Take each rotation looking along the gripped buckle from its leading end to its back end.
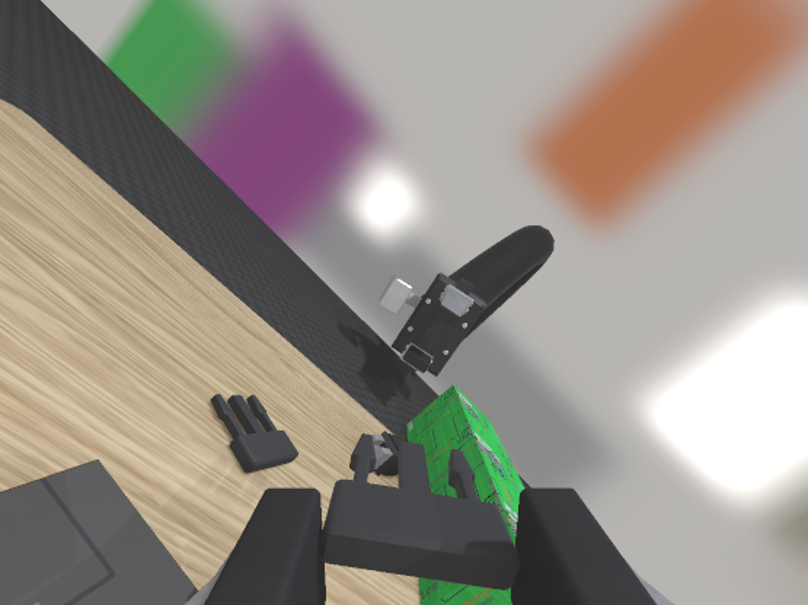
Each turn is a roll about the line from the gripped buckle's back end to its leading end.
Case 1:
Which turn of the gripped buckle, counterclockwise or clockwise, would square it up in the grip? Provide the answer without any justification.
Clockwise
